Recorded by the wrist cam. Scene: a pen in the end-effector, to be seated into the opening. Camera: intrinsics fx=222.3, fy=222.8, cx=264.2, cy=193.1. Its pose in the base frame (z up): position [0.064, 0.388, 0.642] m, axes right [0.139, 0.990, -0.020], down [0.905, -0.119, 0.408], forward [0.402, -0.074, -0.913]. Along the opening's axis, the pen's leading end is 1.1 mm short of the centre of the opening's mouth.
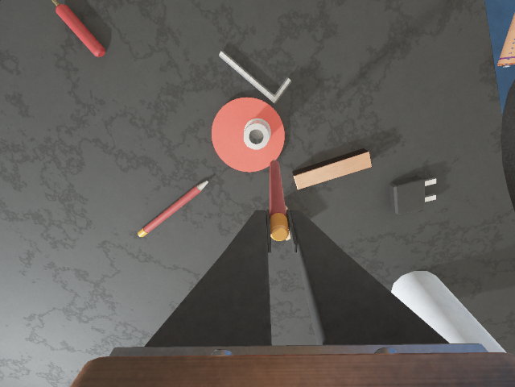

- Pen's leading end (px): [273, 159]
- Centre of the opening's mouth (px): [256, 136]
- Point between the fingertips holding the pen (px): [277, 212]
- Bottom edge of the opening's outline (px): [256, 144]
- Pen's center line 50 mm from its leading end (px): [275, 175]
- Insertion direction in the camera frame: [0.02, -0.41, 0.91]
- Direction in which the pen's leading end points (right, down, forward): [0.02, -0.41, 0.91]
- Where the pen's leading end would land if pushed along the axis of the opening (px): [273, 158]
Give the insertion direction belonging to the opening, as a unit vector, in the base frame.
[0.00, 0.00, -1.00]
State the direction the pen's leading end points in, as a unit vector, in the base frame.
[0.00, 0.00, -1.00]
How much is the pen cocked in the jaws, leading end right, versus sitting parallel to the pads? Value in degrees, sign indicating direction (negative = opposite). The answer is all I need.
2
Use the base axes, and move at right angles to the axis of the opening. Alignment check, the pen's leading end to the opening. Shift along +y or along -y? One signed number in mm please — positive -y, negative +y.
14.8
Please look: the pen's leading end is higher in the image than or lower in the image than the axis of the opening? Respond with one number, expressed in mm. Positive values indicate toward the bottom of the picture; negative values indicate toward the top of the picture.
22.4
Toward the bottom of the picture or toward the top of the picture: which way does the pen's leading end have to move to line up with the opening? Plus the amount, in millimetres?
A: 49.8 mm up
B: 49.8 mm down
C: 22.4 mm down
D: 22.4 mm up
D
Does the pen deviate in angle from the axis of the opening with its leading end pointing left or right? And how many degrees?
0 degrees
